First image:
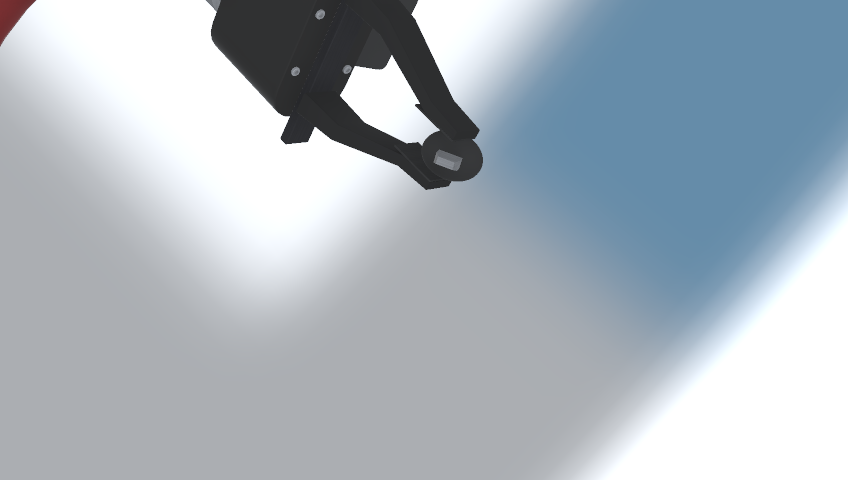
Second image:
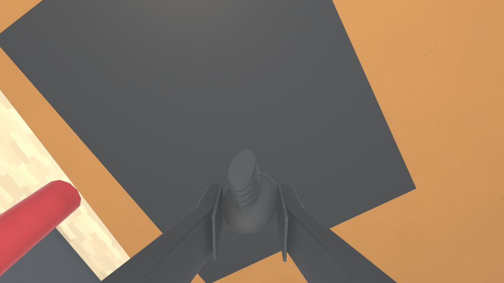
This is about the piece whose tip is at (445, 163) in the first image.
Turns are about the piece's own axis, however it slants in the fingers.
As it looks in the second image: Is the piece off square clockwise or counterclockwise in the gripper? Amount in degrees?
11° clockwise
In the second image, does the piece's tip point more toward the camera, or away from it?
away
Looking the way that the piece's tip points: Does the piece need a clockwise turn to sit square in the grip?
no
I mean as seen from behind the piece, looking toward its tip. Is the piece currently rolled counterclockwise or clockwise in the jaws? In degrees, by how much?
11° clockwise
